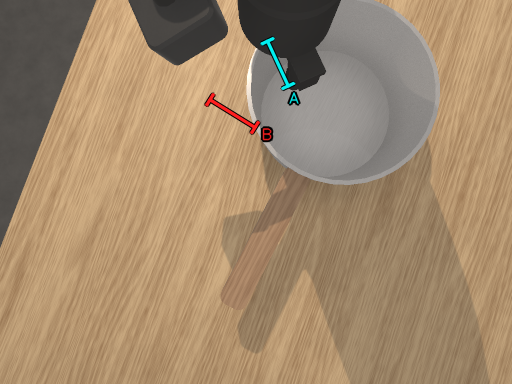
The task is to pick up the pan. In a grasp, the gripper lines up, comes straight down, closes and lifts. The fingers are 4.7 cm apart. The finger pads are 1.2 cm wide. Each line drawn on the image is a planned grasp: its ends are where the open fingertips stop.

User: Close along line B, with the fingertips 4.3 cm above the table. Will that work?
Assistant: No
